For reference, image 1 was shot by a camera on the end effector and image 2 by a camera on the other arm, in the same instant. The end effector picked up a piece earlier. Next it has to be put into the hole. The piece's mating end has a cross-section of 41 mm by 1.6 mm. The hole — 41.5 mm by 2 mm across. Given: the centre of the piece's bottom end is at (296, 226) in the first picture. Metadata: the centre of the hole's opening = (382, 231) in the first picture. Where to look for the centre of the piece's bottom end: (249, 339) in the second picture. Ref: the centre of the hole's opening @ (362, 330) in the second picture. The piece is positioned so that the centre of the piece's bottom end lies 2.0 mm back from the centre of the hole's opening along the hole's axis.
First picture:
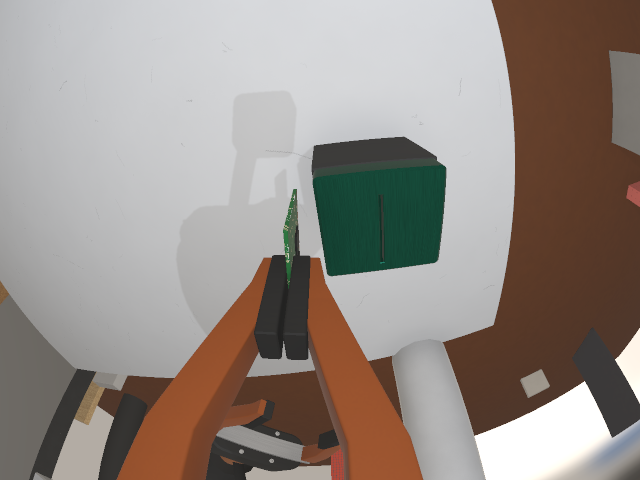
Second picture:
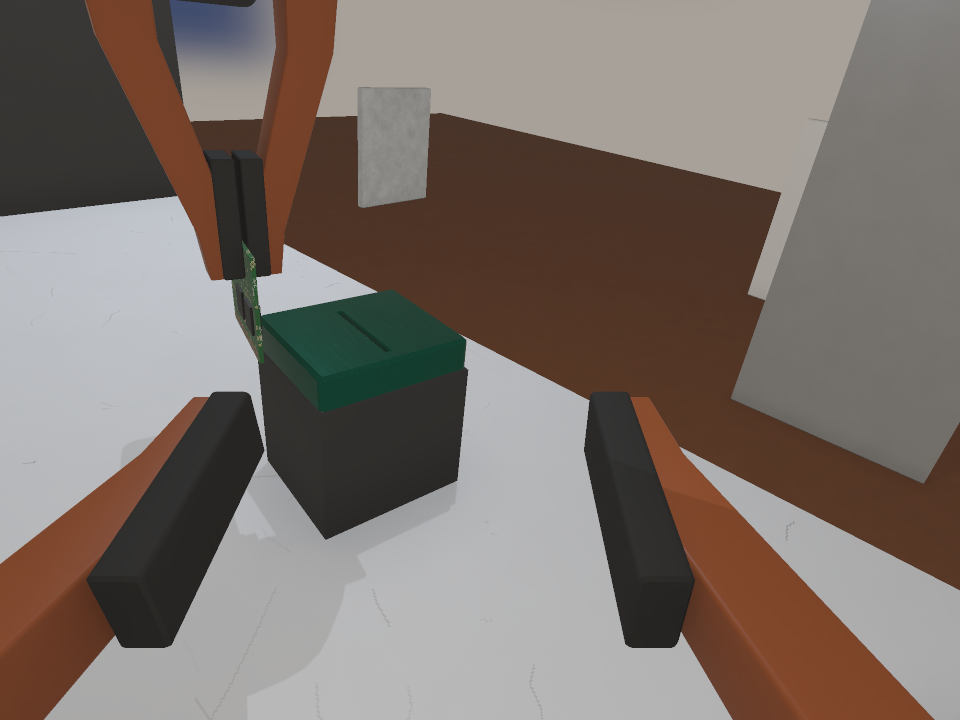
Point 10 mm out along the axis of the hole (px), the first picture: (385, 241)
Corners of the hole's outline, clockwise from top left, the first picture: (378, 195), (382, 195), (384, 262), (380, 262)
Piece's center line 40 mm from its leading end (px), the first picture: (289, 276)
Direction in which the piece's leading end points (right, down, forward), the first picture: [0.00, -0.52, 0.85]
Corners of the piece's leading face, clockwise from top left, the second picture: (235, 317), (239, 317), (264, 363), (259, 363)
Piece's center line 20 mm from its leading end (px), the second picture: (244, 291)
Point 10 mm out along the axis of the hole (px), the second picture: (362, 308)
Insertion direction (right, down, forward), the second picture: [-0.10, 0.87, 0.48]
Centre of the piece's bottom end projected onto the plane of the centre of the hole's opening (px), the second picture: (249, 343)
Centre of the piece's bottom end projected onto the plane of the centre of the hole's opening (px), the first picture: (297, 224)
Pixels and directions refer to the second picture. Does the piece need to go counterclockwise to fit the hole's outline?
Yes
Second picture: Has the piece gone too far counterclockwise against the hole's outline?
No
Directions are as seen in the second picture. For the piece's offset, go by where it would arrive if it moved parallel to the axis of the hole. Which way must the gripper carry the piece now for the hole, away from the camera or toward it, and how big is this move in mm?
Away from the camera, 8 mm.
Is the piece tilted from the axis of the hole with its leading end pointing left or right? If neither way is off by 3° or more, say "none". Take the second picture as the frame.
none
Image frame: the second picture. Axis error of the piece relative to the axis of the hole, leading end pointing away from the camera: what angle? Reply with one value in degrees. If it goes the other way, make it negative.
0
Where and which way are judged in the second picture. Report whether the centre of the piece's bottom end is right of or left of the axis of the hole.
Left
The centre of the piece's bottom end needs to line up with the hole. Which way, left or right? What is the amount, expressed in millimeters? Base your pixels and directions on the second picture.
Right, 44 mm
